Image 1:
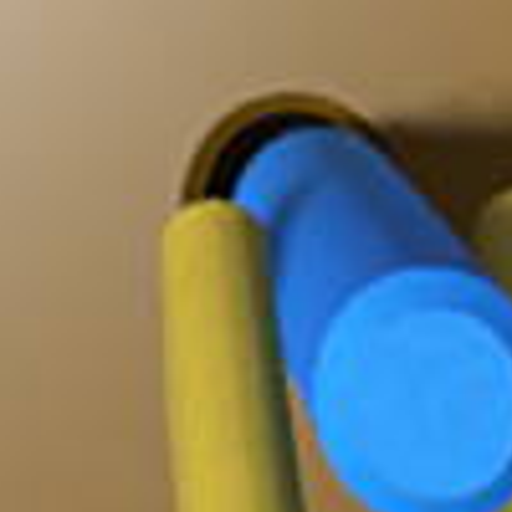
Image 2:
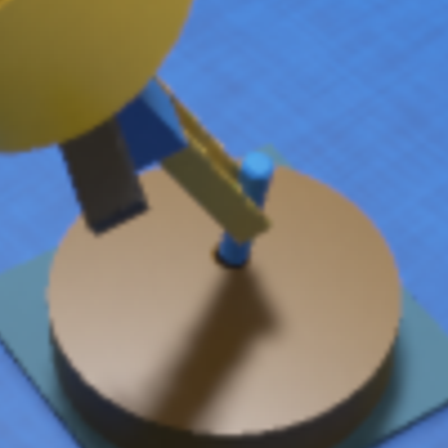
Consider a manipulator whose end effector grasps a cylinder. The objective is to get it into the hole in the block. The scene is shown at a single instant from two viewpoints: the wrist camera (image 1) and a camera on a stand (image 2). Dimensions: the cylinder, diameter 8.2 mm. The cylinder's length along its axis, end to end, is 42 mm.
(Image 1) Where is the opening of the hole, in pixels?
(297, 216)
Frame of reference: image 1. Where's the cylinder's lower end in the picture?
(319, 221)
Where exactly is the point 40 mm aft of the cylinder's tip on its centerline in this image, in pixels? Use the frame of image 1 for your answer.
(429, 390)
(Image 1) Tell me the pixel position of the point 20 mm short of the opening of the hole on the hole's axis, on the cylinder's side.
(252, 322)
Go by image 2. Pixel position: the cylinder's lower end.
(233, 252)
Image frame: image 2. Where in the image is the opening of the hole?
(231, 254)
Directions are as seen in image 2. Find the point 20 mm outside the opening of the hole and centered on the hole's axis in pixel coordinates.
(233, 203)
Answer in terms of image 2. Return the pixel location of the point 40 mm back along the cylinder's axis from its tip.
(257, 169)
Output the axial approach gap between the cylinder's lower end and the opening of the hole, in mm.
1.8 mm
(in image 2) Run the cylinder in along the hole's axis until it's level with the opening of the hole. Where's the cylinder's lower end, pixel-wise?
(233, 257)
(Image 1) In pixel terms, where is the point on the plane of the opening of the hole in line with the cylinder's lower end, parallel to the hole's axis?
(323, 212)
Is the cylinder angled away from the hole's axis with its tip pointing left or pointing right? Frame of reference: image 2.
left
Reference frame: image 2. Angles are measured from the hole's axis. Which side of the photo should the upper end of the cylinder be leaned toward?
The left.
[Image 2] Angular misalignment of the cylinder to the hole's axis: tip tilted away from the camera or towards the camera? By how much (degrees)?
away, 8°
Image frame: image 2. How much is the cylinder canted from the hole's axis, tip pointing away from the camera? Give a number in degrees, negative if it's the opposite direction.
8
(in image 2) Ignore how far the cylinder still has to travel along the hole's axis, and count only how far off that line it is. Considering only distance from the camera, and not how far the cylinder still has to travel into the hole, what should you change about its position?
Move it farther from the camera
